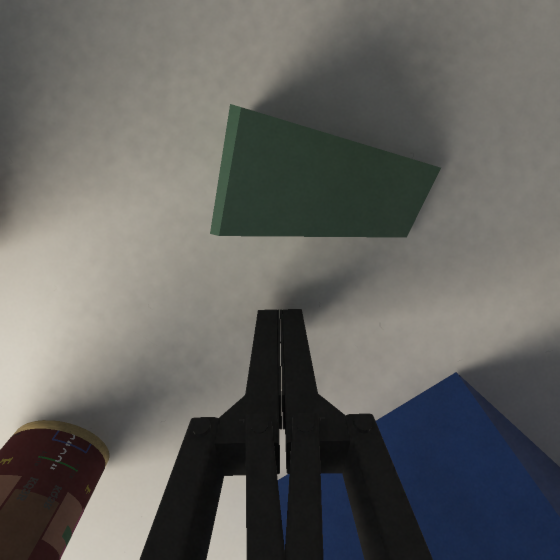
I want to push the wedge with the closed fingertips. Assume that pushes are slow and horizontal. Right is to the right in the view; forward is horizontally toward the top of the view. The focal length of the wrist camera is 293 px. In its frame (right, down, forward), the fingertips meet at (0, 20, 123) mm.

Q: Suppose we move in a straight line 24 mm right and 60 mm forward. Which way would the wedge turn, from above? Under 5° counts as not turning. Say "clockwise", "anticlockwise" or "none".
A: anticlockwise

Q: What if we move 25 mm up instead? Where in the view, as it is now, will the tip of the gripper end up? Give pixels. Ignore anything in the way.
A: (281, 371)

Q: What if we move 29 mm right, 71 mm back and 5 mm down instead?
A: (332, 424)

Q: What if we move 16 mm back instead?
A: (279, 355)
